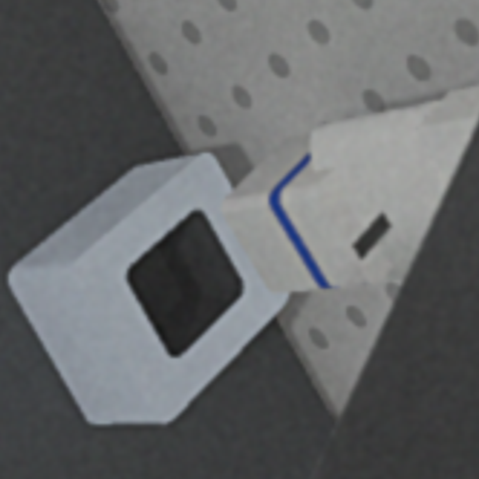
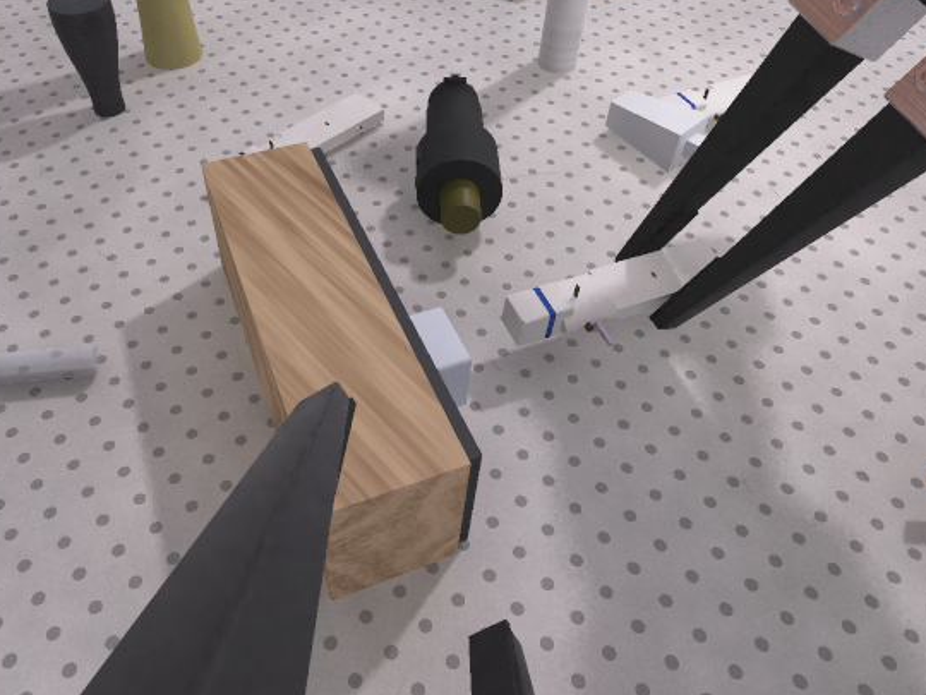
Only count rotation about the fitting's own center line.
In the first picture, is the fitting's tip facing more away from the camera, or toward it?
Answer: away

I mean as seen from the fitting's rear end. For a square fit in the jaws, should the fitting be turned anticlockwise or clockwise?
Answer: anticlockwise

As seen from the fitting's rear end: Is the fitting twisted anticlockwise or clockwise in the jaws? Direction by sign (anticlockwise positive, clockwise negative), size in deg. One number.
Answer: -8

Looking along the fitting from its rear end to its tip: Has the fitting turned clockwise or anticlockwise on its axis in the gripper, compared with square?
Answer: clockwise

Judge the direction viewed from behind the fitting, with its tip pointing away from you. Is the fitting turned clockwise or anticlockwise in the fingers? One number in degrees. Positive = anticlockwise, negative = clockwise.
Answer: -8
